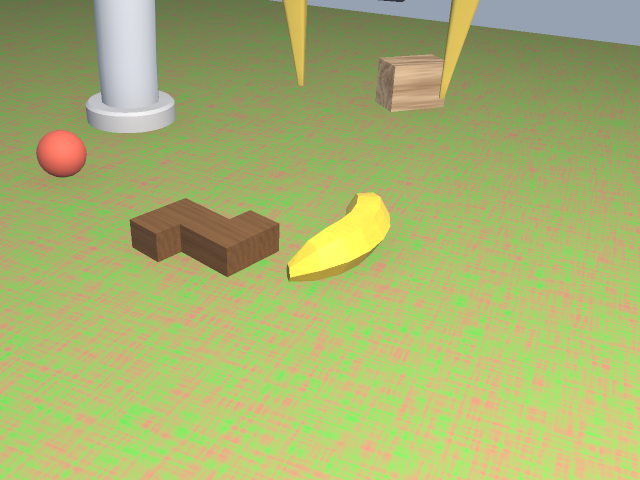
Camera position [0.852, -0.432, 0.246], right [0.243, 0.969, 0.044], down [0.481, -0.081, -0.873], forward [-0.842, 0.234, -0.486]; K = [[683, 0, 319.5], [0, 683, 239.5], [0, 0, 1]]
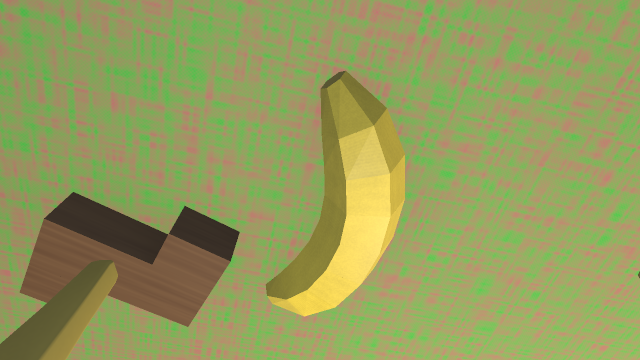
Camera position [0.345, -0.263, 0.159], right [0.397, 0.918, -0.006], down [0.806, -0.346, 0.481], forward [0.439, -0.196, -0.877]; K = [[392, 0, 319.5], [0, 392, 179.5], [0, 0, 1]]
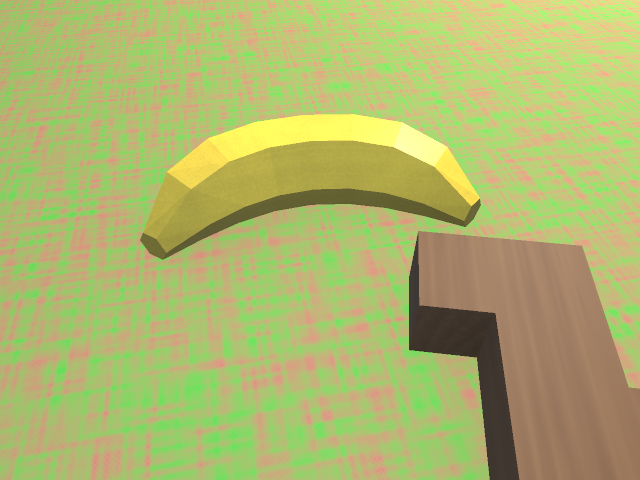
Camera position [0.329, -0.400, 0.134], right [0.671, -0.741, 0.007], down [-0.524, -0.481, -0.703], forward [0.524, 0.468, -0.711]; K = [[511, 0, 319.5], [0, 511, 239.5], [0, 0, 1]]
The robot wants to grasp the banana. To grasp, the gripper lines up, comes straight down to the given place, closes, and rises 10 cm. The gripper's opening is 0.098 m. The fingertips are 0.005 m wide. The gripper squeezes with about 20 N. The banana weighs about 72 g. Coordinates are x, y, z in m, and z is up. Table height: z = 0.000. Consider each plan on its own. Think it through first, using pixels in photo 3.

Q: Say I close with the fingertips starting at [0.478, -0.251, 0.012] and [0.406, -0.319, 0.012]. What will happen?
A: Open fingertips: [295, 101] and [290, 259]
Their height above the table: 0.012 m
Way in: clear.
The fingers overlap it by 0.018 m from their tips.
Width at the pads: 0.035 m
Once gripped, the pads press on it about 15° from head-on.
Weight: about 72 g
Center of mass: [309, 173], 0.008 m horizontally from the middle of where it's gripped
The pads can hold that.
Answer: It's held firmly, and lifts cleanly.

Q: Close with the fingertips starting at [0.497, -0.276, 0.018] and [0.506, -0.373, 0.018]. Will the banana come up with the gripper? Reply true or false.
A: Open fingertips: [363, 92] and [587, 174]
Their height above the table: 0.018 m
Way in: clear.
Between the pads: nothing. They close 0.018 m to the side of it.
Answer: false

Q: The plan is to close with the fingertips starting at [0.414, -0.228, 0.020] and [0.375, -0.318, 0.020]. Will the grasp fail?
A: Open fingertips: [141, 123] and [210, 298]
Their height above the table: 0.020 m
Way in: clear.
The fingers overlap it by 0.004 m from their tips.
They meet a corner or a slope.
That's too steep for friction to hold.
Answer: Yes.

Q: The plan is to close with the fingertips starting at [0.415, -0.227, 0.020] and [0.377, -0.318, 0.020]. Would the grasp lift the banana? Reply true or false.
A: Open fingertips: [144, 123] and [213, 297]
Their height above the table: 0.020 m
Way in: clear.
The fingers overlap it by 0.005 m from their tips.
They meet a corner or a slope.
That's too steep for friction to hold.
Answer: false
